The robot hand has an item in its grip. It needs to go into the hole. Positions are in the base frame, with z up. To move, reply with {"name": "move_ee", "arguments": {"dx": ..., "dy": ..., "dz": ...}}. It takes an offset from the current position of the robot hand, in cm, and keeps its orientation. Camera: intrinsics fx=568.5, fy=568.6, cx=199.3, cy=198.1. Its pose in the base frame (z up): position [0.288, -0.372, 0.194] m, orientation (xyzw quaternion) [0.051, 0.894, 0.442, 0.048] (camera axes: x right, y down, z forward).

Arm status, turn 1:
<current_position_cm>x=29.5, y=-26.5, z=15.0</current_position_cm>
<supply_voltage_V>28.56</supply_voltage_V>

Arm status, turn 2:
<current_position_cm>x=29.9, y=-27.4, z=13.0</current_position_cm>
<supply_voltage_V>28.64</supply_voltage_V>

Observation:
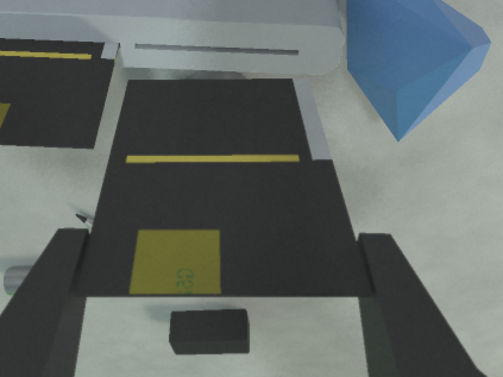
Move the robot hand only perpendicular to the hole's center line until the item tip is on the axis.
{"name": "move_ee", "arguments": {"dx": 0.1, "dy": 0.5, "dz": 0.0}}
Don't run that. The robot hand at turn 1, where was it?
x=29.5, y=-26.5, z=15.0
